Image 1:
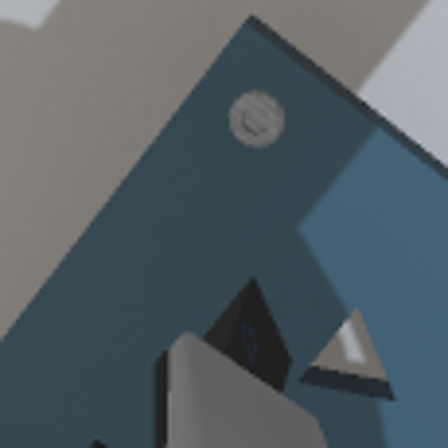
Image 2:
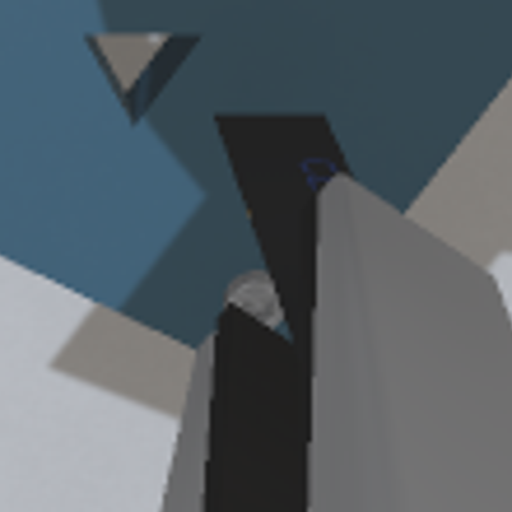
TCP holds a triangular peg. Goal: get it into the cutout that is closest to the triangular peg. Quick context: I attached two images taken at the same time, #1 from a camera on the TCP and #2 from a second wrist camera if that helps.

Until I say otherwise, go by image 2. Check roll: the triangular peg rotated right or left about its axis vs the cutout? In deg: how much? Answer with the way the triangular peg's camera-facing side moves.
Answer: 0°
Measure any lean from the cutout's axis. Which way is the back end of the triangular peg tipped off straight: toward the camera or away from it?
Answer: The back end is tipped toward the camera.
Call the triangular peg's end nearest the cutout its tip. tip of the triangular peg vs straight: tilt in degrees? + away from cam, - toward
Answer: +6°
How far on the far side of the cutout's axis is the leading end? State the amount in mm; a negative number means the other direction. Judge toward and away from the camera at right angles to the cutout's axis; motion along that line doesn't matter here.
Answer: 5.6
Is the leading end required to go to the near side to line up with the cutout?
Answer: Yes
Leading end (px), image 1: (248, 324)
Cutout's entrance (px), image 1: (350, 363)
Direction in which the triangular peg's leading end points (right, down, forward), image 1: [0.22, -0.14, 0.97]
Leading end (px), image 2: (265, 142)
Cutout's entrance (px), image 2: (140, 66)
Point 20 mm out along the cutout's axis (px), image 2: (187, 256)
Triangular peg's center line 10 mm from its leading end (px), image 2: (296, 221)
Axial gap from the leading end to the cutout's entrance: 4.3 mm
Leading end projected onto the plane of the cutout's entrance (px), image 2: (253, 105)
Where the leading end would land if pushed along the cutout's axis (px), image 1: (256, 307)
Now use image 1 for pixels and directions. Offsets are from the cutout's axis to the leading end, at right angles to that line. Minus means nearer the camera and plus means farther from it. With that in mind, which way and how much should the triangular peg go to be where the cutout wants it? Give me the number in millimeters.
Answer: +1.3 mm
